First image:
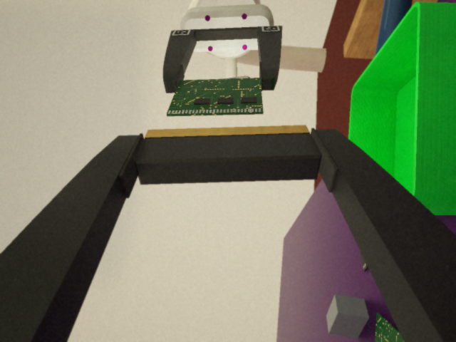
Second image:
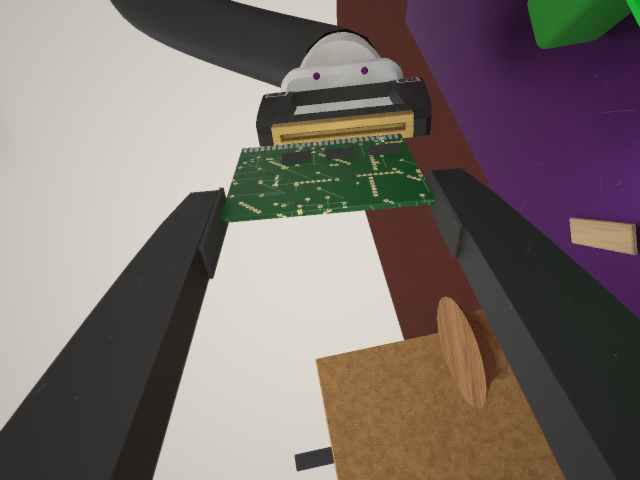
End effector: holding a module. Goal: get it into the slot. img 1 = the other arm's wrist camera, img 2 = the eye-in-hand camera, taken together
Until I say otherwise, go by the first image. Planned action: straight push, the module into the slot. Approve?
Not yet. Swing the module's rear end 3 degrees to the left and 7 degrees away from the viewer, pivoting on its leading end. Move the module 6.4 mm to the right and 9.1 mm toward the viewer. Then guide it straight in.
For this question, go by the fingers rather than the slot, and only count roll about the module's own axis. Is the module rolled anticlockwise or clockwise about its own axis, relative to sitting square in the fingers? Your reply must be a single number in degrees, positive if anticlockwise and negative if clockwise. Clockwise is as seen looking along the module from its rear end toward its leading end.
0
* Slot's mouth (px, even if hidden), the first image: (227, 138)
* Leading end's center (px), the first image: (214, 114)
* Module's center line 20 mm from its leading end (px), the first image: (217, 97)
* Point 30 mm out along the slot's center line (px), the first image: (226, 109)
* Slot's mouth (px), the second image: (342, 132)
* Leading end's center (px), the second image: (321, 142)
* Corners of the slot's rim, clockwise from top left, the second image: (281, 135), (405, 123), (405, 129), (281, 141)
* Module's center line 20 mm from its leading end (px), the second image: (323, 168)
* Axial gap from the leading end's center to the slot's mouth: 43.9 mm
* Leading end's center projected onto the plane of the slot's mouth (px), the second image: (325, 114)
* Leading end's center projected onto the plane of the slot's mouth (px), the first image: (212, 156)
